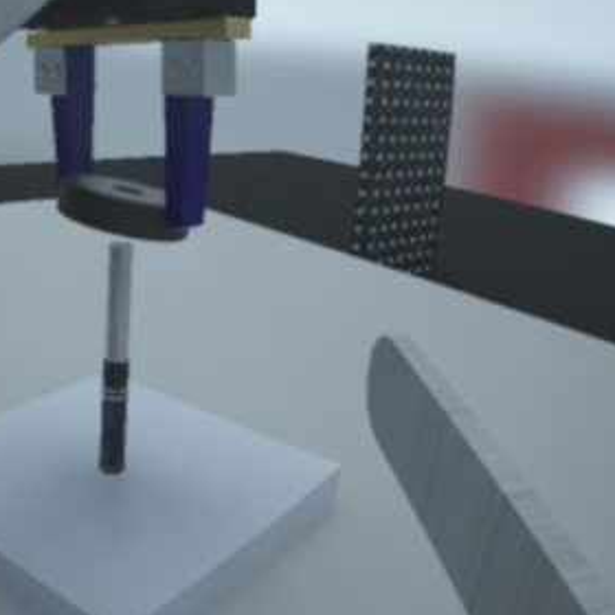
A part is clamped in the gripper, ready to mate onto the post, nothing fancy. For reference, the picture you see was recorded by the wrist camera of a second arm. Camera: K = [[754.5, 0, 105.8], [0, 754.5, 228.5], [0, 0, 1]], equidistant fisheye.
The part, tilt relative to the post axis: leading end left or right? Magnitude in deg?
Left, 10°
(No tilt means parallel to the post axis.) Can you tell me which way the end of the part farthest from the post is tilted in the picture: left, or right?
Right
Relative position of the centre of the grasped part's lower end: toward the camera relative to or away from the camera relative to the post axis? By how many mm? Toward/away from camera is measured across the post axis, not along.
Can't tell exactly from this view: probably between 3 mm toward and 10 mm away. A closer look or another angle would help.
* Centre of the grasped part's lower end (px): (121, 222)
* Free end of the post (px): (120, 244)
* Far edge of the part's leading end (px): (121, 210)
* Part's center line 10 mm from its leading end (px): (128, 194)
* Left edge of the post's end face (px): (108, 244)
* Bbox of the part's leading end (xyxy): [55, 204, 187, 243]
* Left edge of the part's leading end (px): (55, 208)
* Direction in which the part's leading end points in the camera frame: [-0.21, 0.95, 0.21]
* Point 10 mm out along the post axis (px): (122, 215)
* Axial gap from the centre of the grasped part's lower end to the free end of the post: 8 mm
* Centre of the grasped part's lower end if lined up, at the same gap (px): (121, 222)
